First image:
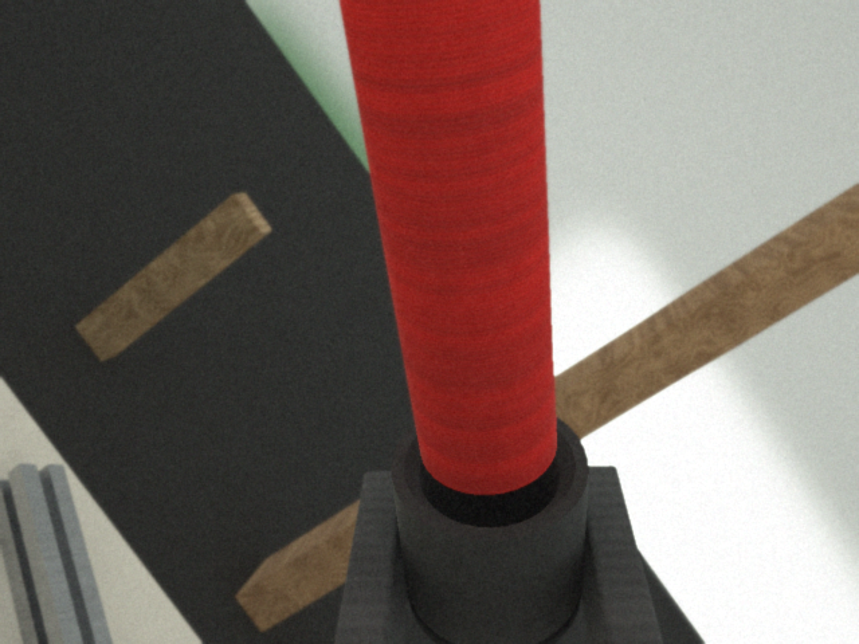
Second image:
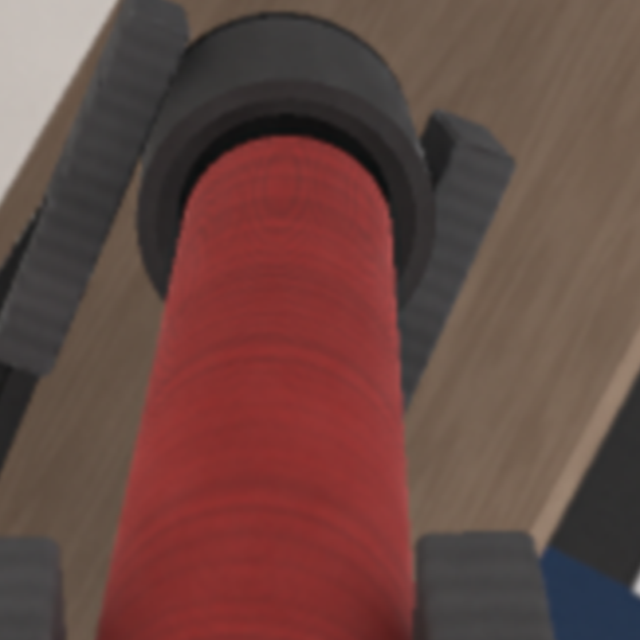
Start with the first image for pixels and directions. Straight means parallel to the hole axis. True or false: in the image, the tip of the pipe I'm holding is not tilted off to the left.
True
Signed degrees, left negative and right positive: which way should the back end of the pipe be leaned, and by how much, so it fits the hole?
+2.9°
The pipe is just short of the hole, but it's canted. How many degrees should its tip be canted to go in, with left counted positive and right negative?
+2.9°
